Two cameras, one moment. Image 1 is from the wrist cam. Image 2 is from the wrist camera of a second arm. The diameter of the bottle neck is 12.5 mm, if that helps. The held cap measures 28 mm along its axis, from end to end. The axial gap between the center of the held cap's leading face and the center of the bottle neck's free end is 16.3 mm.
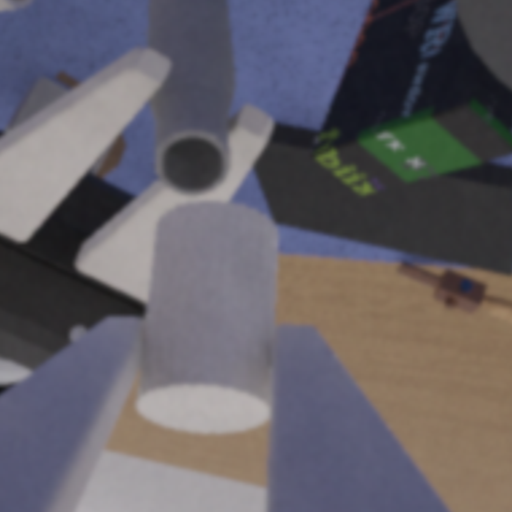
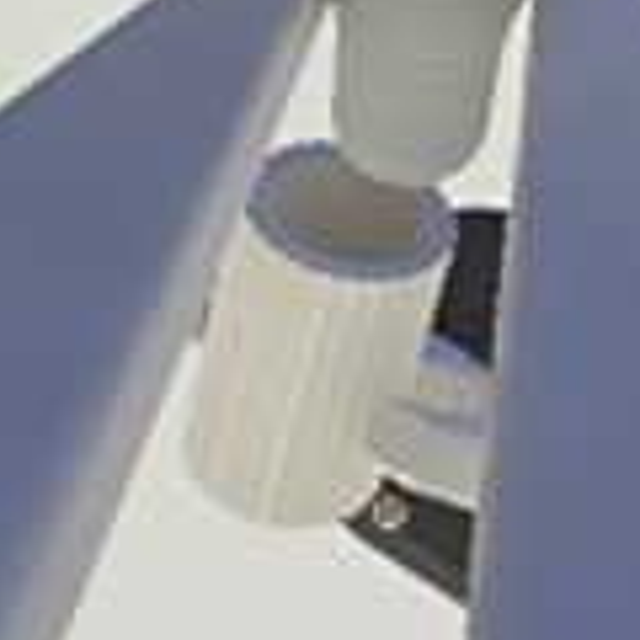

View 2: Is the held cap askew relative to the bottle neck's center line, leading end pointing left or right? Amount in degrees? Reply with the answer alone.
right, 8°

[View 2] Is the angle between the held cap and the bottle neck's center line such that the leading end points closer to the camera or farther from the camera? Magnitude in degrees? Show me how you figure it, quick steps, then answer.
Leading end at (349, 208)
20 mm back along its center line: (301, 383)
If it were straight, that would be at (342, 305)
The difference has a component of 89.8 px closer to the camera
At about 10.53 px/mm, that's 89.8 / 10.53 = 8.5 mm
Its back end leans asin(8.5 / 20) = 25° that way, so its leading end points farther from the camera
Final answer: farther, 25°

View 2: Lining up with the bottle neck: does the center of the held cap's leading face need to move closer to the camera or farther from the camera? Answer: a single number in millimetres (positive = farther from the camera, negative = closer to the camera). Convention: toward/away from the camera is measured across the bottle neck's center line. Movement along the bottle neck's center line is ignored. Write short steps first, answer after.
Leading end at (349, 208), bottle neck at (410, 115)
Gap along the axis ≈ 16.3 mm
Pushed straight on, it lands at (357, 114)
Its miss has a component of 3.2 px closer to the camera
Scale that way ≈ 11.3 px/mm
Offset = 3.2 / 11.3 = 0.3 mm
Final answer: +0.3
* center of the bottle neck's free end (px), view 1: (192, 164)
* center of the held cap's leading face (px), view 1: (217, 232)
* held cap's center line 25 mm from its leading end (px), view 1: (205, 388)
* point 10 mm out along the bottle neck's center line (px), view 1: (193, 197)
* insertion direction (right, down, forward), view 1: [-0.08, -0.57, 0.82]
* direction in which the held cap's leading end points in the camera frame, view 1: [0.04, -0.87, 0.49]
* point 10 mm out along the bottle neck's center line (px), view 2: (403, 174)
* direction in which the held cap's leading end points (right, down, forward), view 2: [0.26, -0.86, -0.44]
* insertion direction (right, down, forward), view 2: [0.13, -0.59, -0.80]
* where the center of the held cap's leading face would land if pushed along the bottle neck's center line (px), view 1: (213, 176)

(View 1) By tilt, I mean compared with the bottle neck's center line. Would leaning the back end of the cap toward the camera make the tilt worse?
No
